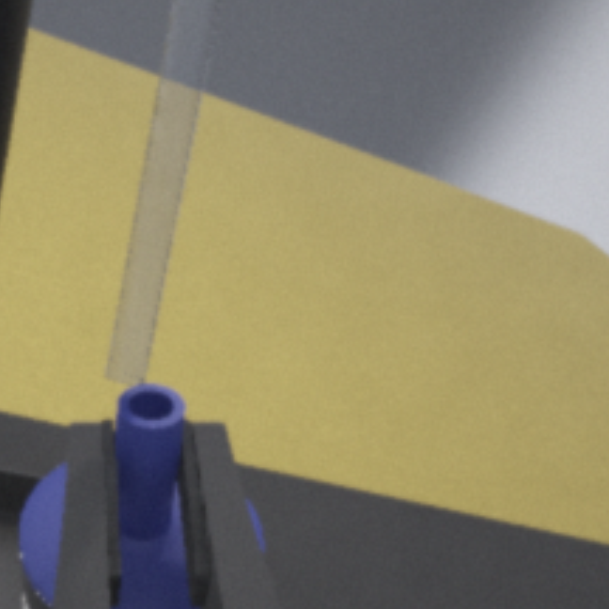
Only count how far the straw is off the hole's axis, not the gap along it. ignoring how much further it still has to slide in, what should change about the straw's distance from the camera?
make it closer

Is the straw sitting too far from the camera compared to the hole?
Yes

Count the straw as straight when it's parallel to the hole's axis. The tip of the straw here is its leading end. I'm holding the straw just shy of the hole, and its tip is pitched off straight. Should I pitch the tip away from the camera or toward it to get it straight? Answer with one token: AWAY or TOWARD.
AWAY

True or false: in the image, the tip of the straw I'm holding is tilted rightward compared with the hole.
False

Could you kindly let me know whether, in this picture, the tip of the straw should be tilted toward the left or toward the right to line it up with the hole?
The tip should be tilted toward the right.

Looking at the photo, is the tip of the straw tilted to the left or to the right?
To the left.

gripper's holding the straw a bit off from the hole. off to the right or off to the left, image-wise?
to the left

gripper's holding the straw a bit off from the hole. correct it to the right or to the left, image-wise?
to the right
